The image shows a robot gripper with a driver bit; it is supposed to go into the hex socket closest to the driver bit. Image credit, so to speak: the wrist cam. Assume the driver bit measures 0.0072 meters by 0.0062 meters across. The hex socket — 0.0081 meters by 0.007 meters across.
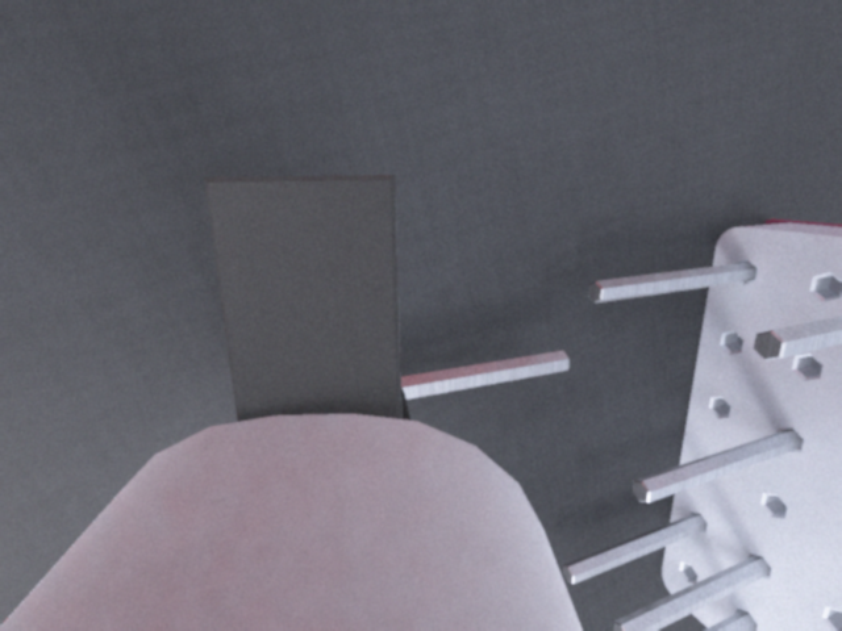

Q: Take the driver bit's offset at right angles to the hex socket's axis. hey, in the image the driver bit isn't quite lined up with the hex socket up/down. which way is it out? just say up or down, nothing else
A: up
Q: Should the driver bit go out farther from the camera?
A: Yes
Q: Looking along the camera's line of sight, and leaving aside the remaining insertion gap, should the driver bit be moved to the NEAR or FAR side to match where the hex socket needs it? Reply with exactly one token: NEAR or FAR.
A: FAR
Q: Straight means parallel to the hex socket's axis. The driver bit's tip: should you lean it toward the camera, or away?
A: away
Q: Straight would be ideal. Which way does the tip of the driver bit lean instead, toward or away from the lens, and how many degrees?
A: Toward the lens, 2°
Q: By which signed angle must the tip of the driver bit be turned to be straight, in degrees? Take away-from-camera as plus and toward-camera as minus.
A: +2°
